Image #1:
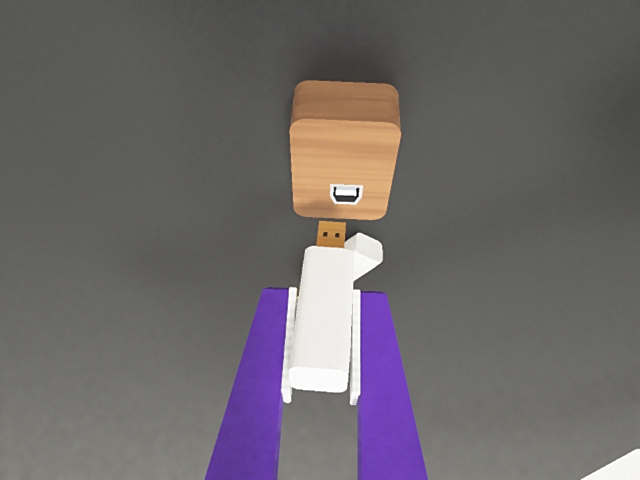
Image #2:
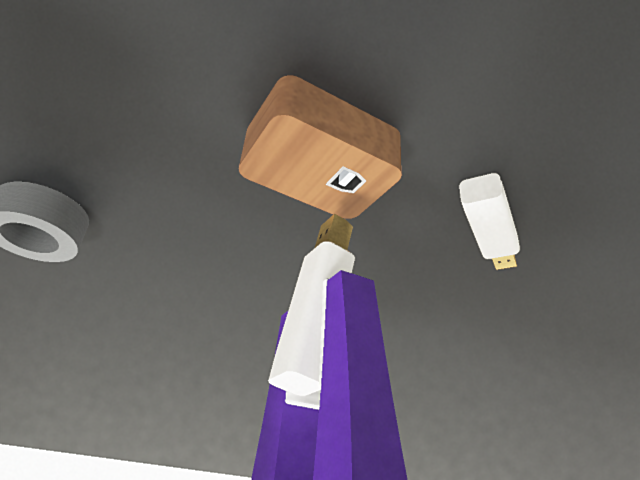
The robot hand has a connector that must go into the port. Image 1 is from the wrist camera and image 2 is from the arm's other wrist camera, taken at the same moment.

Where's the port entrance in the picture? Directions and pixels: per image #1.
(346, 194)
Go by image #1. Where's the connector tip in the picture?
(332, 229)
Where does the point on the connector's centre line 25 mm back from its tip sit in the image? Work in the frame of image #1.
(326, 294)
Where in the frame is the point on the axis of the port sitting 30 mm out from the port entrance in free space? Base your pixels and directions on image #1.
(344, 274)
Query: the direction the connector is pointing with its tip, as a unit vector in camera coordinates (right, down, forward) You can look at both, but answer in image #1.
[0.07, -0.72, 0.69]
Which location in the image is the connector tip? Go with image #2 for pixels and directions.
(338, 224)
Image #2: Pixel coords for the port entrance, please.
(347, 181)
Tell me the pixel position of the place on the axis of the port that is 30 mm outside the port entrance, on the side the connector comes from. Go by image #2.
(342, 264)
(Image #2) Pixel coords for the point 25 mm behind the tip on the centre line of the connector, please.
(319, 295)
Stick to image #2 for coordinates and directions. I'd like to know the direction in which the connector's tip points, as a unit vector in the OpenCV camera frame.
[0.22, -0.78, 0.58]
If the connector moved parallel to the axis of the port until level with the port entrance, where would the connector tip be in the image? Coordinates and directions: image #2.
(340, 188)
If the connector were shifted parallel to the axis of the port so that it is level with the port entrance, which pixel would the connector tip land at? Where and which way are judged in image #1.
(333, 194)
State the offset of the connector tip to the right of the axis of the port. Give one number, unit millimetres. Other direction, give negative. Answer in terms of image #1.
-4.0
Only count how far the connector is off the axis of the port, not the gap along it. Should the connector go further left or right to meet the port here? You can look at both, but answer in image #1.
right
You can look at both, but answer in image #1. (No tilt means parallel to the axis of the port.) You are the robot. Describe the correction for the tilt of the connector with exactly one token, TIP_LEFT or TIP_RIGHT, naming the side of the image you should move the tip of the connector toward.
TIP_LEFT
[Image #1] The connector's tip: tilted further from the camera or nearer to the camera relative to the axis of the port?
Further
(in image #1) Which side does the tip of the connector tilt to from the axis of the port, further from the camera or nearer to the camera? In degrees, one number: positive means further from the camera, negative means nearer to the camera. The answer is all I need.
+9
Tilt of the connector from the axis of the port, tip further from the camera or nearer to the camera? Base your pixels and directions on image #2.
Further
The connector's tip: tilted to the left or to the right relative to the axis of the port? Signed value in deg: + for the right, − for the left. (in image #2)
+9
